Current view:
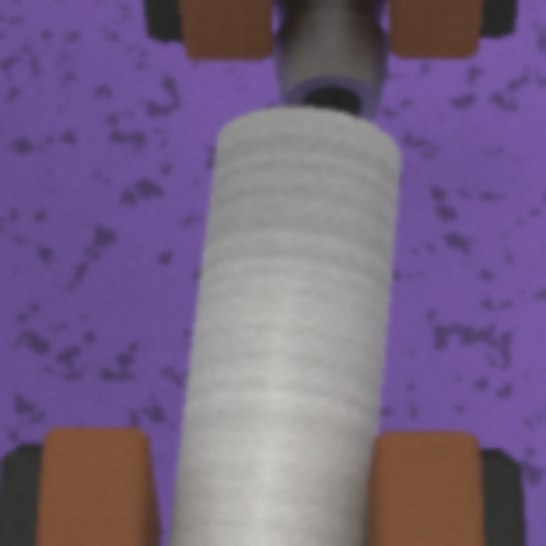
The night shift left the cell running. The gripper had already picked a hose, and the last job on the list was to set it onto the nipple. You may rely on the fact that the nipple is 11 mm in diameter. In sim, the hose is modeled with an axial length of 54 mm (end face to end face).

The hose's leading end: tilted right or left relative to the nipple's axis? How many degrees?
Right, 6 degrees
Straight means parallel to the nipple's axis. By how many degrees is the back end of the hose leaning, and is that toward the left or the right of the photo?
6°, toward the left.
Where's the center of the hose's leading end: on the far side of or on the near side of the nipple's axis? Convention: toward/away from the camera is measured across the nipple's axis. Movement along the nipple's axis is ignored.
Near side
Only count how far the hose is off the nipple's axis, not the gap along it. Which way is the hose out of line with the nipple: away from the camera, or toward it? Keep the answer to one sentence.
It is out of line toward the camera.
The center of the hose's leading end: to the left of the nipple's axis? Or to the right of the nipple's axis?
Left
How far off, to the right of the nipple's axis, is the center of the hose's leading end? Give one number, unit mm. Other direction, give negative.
-2.0
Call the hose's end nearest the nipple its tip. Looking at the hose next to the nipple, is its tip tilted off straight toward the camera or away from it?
Its tip is tilted off toward the camera.
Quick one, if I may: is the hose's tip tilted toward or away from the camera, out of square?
Toward
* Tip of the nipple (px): (331,105)
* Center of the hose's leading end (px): (309,148)
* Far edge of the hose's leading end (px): (311,187)
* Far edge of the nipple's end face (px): (332,133)
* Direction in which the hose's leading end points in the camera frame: [0.11, -0.97, 0.23]
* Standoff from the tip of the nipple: 6.0 mm
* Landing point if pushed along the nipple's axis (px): (308,93)
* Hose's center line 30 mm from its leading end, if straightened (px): (310,468)
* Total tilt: 11 degrees
